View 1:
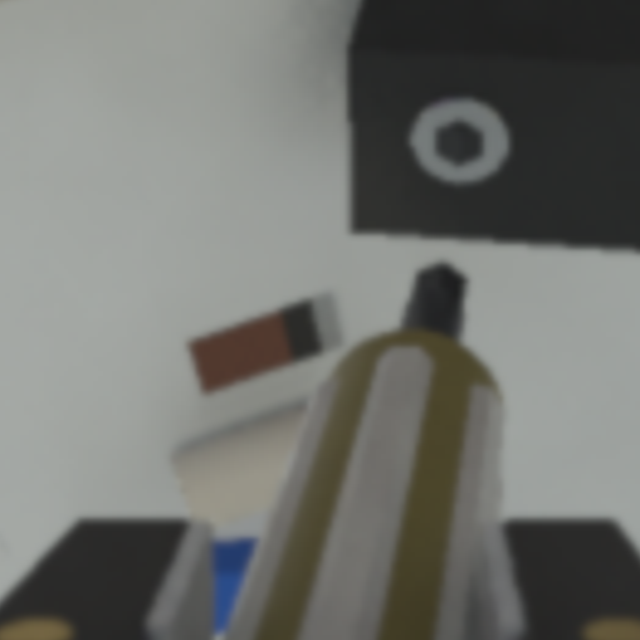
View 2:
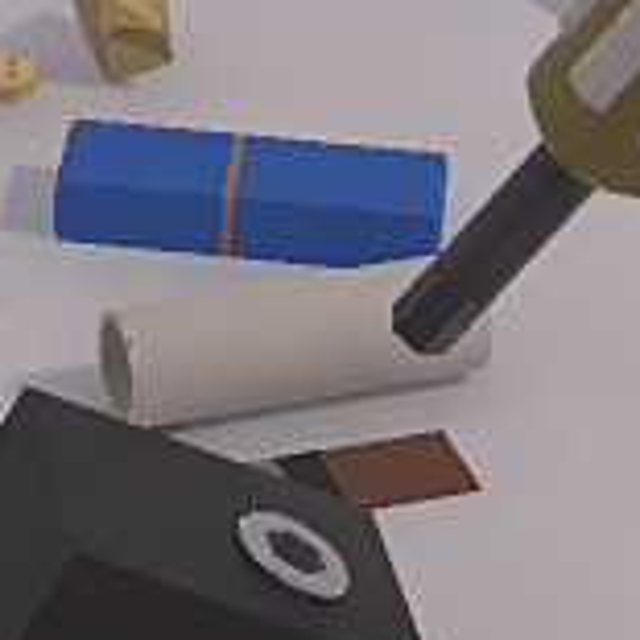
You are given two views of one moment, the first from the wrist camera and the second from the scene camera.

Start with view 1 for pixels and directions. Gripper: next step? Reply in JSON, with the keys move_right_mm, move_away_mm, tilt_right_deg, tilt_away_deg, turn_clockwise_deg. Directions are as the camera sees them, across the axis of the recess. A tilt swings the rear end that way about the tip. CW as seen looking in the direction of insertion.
{"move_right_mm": -0.4, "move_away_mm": -4.5, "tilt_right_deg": 2, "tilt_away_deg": 14, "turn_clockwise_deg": -5}
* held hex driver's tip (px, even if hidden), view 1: (441, 286)
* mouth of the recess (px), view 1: (459, 143)
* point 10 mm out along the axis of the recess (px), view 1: (453, 180)
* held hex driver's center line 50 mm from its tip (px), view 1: (400, 471)
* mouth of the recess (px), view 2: (295, 551)
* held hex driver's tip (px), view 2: (416, 332)
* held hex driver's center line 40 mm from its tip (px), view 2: (623, 105)
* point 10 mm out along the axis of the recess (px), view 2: (340, 484)
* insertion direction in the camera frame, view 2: [-0.47, 0.79, 0.40]
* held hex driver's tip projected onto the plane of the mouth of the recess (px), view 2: (287, 527)
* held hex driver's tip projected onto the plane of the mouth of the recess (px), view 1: (458, 169)
